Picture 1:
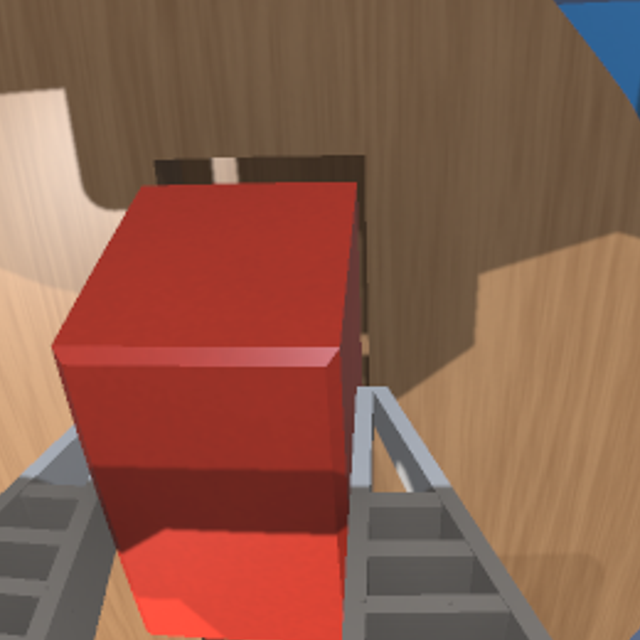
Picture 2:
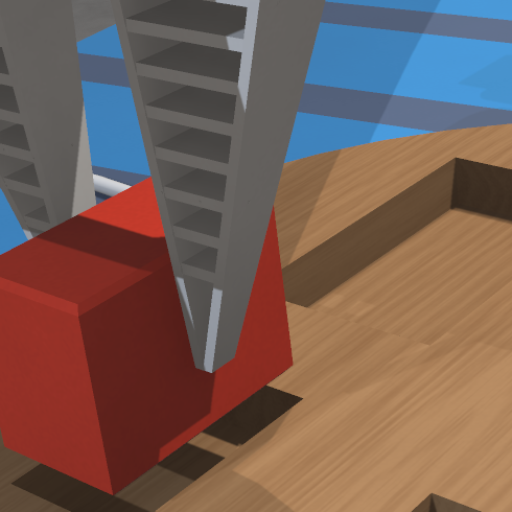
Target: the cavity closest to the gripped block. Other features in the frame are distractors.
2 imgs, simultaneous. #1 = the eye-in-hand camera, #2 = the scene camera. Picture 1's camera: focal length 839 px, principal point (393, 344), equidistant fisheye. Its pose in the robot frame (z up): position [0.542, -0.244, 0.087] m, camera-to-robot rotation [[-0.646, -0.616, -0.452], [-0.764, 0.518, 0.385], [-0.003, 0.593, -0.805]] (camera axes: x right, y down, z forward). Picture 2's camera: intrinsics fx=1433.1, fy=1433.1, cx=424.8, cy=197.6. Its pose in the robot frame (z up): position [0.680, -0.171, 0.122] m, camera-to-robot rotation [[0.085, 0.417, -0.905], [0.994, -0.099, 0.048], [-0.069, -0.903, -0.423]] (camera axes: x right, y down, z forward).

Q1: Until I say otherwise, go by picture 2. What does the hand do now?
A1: It's lined up and straight, so slide it straight in.
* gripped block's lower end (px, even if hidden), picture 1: (263, 329)
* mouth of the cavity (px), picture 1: (270, 305)
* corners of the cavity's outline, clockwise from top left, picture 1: (153, 160), (364, 155), (370, 426), (198, 425)
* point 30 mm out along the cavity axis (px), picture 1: (227, 510)
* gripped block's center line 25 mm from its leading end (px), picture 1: (224, 508)
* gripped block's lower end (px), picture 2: (155, 410)
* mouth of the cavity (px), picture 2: (162, 439)
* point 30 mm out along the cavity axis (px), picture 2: (127, 244)
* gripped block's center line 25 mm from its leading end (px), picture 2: (126, 246)
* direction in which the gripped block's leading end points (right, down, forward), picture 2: [0.07, 0.90, 0.43]
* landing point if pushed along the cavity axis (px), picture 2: (160, 441)
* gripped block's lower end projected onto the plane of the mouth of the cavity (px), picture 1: (269, 302)
